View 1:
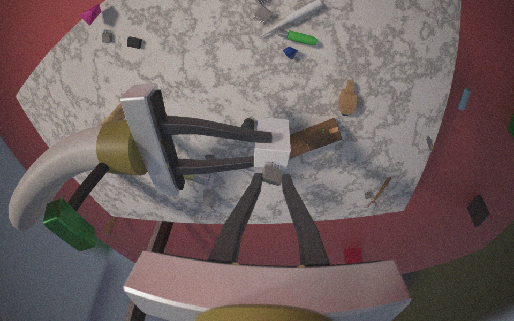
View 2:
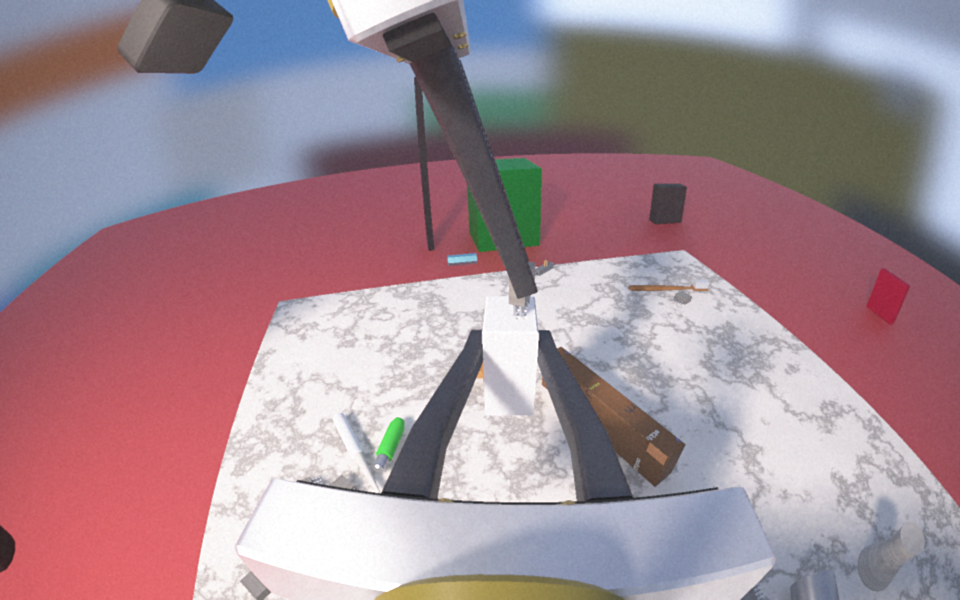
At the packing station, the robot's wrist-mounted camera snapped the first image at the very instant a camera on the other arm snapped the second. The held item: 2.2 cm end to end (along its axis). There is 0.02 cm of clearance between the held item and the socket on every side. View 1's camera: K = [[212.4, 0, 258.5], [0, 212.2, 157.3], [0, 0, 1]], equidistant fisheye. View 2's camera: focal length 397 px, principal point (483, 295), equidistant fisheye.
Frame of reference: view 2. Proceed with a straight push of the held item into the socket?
Not yet. Roll the held item 17 deg counterclockwise, as seen from its rear end. Then guide it straight in.
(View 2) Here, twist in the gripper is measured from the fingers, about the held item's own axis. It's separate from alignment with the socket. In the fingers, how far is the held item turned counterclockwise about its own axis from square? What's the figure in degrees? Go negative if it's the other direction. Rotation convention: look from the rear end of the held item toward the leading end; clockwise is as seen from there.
-22
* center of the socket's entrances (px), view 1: (272, 163)
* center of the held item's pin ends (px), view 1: (272, 164)
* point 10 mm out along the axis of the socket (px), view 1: (272, 170)
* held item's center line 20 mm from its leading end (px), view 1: (272, 179)
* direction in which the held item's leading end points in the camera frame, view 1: [0.06, -0.70, 0.71]
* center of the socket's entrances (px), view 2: (521, 311)
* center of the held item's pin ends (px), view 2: (521, 308)
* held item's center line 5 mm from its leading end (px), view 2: (521, 300)
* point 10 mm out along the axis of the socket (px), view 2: (521, 293)
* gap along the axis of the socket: 1 mm
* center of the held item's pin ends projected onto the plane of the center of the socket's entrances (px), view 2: (521, 311)
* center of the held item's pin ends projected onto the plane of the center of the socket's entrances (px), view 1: (272, 163)
